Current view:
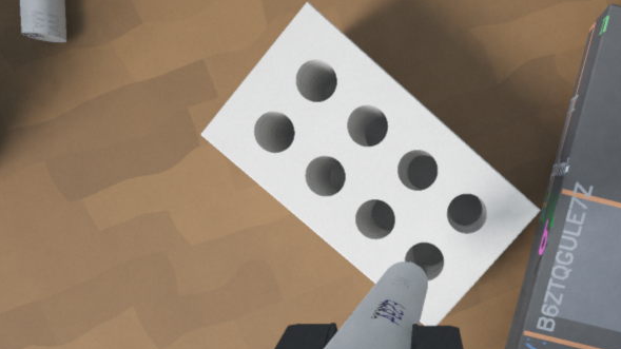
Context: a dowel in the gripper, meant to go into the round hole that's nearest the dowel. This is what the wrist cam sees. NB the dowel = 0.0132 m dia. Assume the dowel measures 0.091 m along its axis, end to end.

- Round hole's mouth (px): x=424, y=261
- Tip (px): x=404, y=284
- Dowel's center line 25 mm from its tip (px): x=394, y=305
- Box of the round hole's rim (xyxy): [404, 242, 444, 281]
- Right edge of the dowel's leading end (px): x=428, y=284
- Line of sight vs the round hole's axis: 10°

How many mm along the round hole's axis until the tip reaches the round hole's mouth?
Can't tell exactly when looking along the axis: probably 17 to 35 mm. A side view would settle it.
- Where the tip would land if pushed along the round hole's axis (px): x=412, y=268
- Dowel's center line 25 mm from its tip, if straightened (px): x=393, y=305

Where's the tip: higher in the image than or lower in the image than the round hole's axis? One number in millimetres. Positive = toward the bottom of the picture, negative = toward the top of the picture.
+2

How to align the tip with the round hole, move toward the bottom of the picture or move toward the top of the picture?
Up

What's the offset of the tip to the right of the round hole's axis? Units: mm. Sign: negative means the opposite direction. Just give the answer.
-4

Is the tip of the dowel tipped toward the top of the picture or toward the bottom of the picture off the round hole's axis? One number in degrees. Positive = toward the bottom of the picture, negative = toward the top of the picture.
0
